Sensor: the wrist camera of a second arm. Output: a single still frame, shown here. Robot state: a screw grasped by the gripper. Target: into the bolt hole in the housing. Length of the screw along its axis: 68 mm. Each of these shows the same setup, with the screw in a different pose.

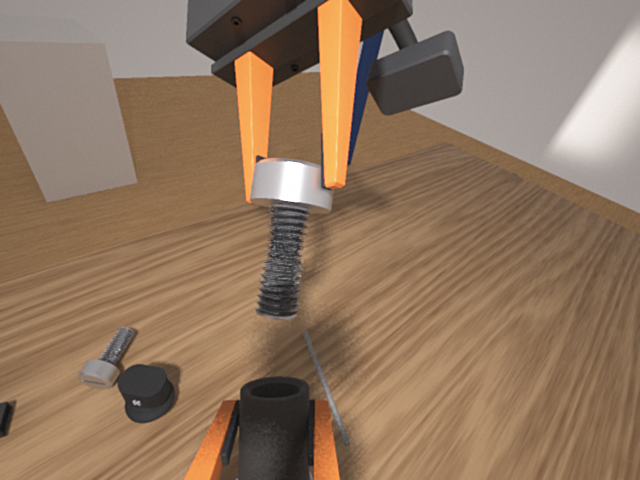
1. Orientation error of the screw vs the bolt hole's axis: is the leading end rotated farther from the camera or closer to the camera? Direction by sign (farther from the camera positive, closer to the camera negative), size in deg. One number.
5.6
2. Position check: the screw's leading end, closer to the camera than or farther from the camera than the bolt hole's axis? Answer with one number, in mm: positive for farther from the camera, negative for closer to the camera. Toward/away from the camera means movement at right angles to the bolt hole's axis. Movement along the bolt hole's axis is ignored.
10.3
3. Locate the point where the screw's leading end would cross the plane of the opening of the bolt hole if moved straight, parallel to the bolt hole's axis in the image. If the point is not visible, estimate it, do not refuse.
[275, 378]

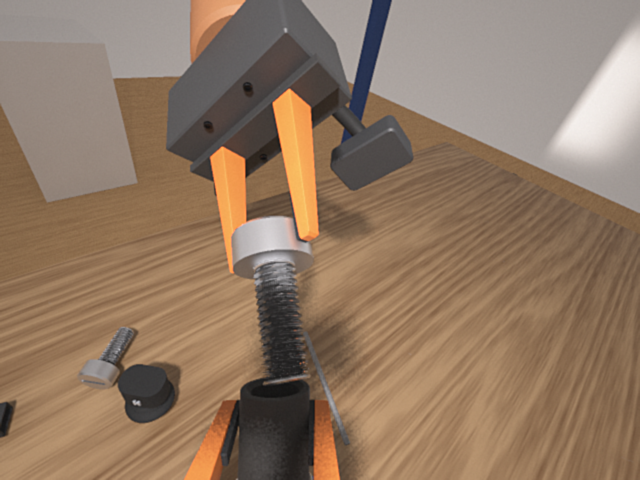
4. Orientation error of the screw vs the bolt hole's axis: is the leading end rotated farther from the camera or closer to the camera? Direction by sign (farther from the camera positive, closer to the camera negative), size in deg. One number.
-19.2
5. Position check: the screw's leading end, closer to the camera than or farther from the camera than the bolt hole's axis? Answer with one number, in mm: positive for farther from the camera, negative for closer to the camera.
-5.1
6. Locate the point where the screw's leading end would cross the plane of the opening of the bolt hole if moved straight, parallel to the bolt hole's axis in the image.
[287, 390]

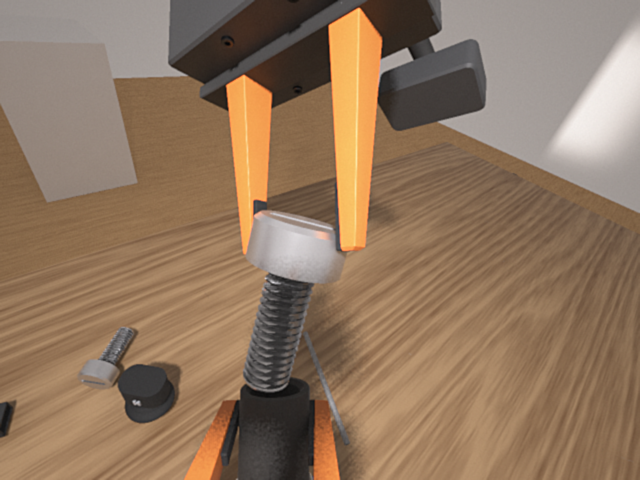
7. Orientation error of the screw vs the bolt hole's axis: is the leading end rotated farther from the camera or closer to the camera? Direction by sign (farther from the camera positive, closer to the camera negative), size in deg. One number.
18.2
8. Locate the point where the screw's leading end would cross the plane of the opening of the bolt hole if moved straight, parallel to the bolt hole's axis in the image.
[265, 386]

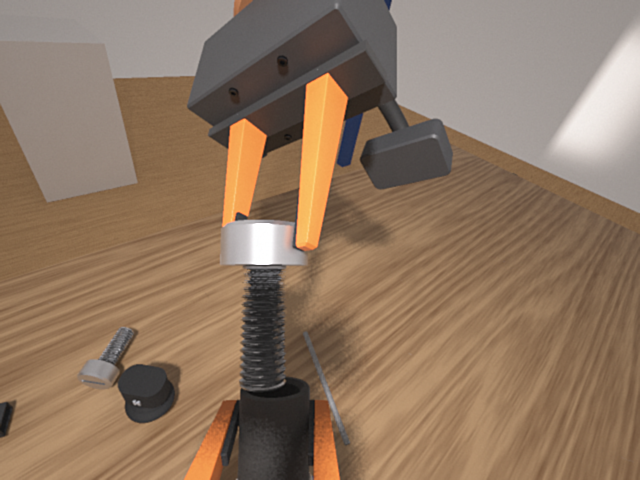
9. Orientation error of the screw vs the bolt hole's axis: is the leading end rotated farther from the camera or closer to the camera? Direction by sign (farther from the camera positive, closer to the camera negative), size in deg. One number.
0.5
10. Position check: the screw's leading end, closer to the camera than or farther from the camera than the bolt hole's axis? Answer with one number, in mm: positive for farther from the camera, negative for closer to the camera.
3.2
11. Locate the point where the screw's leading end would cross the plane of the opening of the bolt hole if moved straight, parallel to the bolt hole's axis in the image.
[262, 384]
